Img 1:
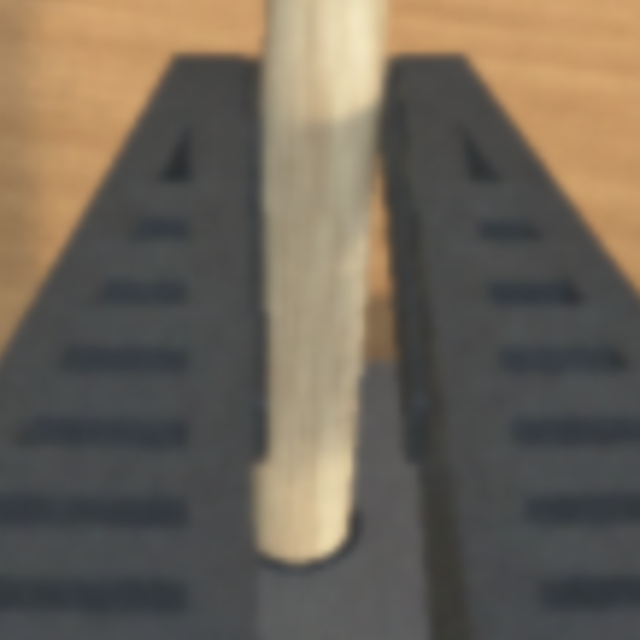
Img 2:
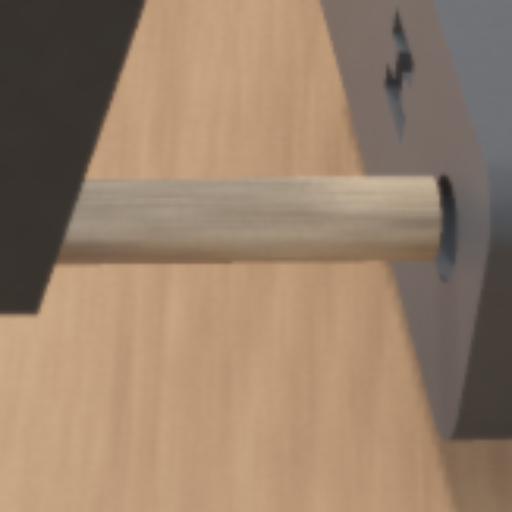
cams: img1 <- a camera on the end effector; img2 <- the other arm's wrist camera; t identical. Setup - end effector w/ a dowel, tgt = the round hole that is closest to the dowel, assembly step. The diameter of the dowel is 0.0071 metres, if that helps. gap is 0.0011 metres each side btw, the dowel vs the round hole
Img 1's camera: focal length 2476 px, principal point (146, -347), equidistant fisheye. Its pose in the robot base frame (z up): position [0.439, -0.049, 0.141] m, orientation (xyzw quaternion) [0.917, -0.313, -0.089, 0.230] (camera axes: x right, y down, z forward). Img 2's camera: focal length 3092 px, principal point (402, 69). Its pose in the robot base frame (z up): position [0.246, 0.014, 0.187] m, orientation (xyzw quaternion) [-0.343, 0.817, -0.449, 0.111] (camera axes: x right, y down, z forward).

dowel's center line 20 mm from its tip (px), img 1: (308, 311)
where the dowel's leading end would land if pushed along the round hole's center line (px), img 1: (294, 533)
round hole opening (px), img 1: (294, 521)
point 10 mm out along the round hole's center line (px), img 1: (300, 422)
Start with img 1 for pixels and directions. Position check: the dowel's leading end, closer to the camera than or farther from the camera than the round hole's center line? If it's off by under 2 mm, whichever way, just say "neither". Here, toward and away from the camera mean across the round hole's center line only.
neither
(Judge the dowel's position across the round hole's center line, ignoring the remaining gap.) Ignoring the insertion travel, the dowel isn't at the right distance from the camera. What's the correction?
Move it farther from the camera.
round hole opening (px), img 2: (444, 228)
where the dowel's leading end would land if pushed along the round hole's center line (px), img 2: (446, 218)
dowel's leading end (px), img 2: (431, 218)
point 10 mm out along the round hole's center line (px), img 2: (328, 229)
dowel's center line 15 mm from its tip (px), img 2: (256, 220)
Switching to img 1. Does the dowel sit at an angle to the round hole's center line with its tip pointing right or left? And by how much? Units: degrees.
0°
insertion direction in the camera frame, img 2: [0.98, 0.00, 0.22]
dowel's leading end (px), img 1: (294, 521)
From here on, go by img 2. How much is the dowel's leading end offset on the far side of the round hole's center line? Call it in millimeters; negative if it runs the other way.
-0.7
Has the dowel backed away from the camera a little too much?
No
